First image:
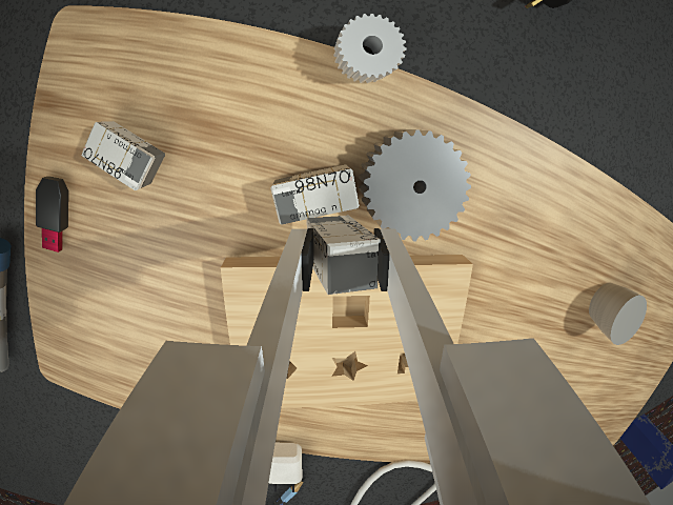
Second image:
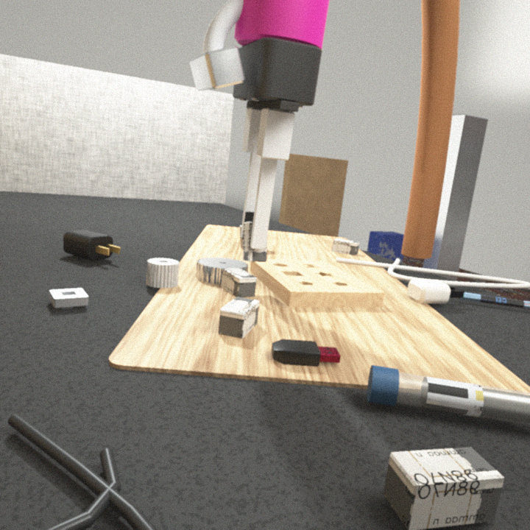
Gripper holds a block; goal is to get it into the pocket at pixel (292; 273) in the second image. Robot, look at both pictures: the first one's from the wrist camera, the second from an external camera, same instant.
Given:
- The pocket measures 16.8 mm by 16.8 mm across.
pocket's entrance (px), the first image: (350, 312)
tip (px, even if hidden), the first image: (327, 236)
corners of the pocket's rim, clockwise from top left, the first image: (332, 296), (370, 295), (367, 326), (332, 328)
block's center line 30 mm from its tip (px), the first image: (351, 264)
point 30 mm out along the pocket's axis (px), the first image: (360, 350)
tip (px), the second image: (254, 261)
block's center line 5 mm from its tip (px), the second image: (254, 255)
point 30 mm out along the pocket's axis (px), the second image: (296, 240)
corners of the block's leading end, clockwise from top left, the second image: (243, 260), (259, 261), (265, 261), (248, 261)
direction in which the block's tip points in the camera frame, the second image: [-0.03, 1.00, 0.05]
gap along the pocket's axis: 12.6 mm
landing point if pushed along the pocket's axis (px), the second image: (253, 275)
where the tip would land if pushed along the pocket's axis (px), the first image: (325, 227)

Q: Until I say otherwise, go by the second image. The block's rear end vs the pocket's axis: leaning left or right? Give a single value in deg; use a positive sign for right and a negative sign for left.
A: -4

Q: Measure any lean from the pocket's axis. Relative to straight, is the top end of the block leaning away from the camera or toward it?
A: It leans 10 degrees away from the camera.

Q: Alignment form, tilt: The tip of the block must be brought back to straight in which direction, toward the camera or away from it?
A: The tip must be brought back 10° away from the camera.

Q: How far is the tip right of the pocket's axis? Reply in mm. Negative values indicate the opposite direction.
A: -33.8

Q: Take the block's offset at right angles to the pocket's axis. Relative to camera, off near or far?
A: Near

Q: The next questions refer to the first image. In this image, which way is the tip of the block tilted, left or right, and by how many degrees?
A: Left, 10 degrees

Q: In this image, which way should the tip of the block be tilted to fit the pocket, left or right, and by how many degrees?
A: Right, 10 degrees
